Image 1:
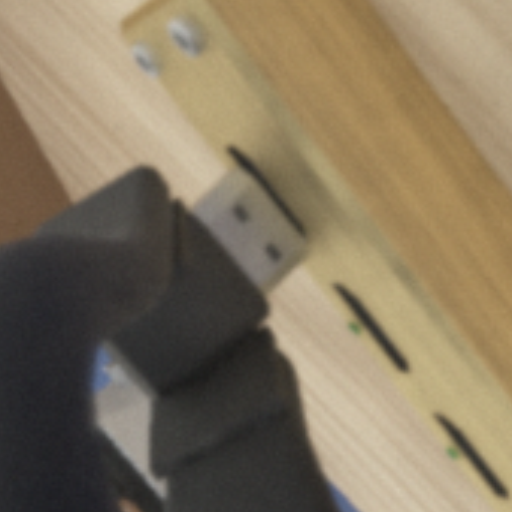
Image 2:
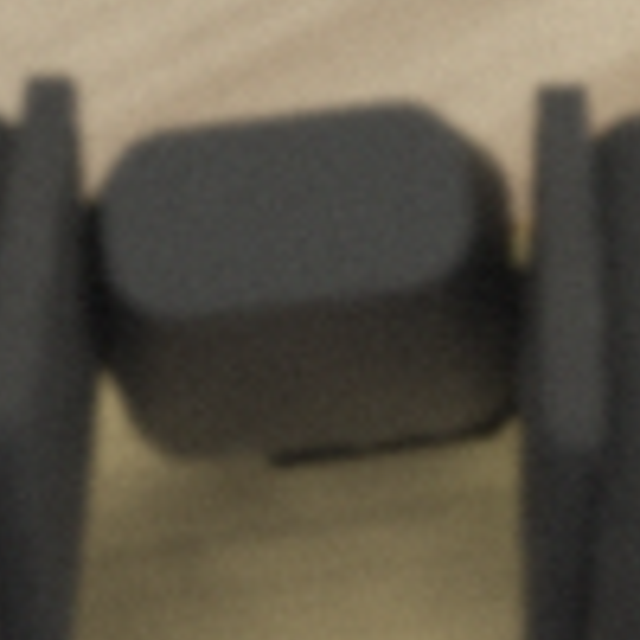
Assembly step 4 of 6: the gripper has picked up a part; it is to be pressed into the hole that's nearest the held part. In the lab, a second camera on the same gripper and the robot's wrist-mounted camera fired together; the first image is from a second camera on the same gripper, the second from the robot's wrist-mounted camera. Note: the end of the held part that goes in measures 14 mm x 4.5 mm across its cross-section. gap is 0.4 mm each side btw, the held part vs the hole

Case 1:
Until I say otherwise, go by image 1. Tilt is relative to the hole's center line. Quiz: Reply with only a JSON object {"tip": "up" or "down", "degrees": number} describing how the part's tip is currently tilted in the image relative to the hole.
{"tip": "up", "degrees": 2}

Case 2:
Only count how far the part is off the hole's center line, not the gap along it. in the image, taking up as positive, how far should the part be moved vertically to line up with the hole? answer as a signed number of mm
+2.1 mm

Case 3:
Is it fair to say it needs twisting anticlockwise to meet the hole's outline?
Yes

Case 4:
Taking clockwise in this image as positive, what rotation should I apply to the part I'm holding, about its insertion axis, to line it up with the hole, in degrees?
-2°

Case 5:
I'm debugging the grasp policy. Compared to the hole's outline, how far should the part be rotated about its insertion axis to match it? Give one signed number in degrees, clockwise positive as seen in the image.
-2°
